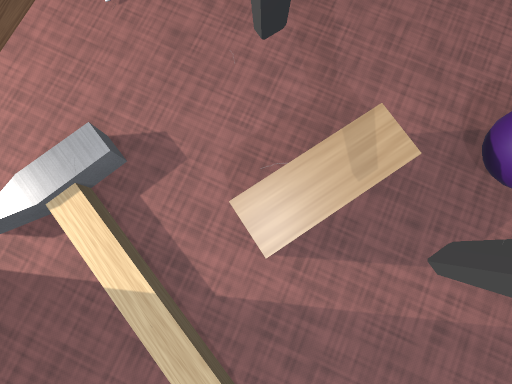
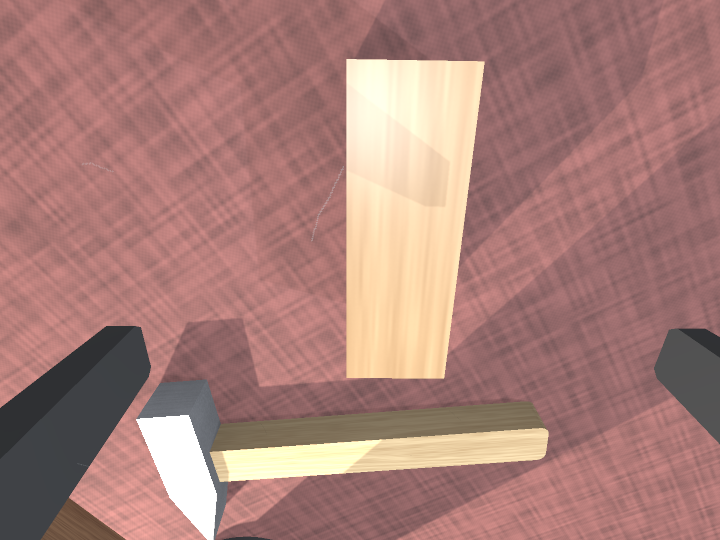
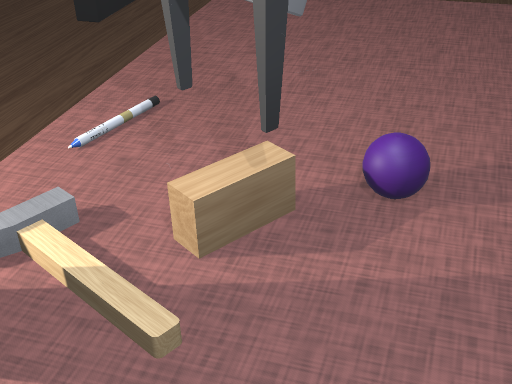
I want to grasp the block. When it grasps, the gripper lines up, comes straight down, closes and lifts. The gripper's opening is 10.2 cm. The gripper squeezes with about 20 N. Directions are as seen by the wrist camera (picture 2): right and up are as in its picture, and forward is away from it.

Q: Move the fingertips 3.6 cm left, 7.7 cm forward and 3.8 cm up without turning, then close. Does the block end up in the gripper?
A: No
